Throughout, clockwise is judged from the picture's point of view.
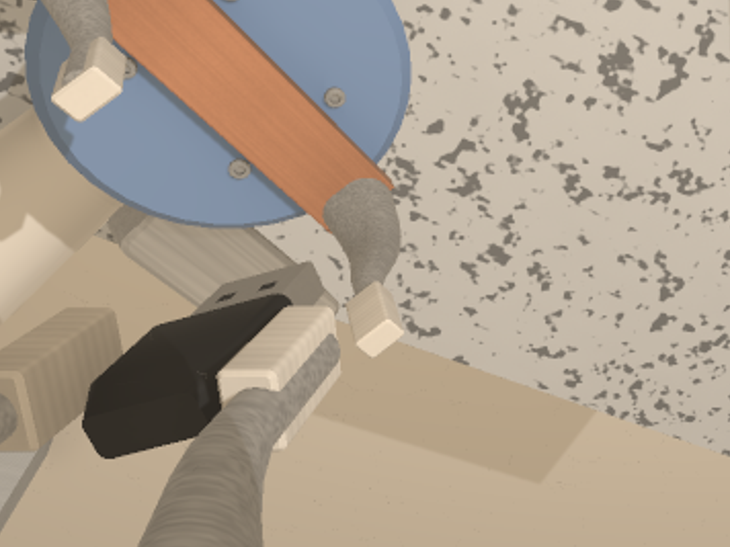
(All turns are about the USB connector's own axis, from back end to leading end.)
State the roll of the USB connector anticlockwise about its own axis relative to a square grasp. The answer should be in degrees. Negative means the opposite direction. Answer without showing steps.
15
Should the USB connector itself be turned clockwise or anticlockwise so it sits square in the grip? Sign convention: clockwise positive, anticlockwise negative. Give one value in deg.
15
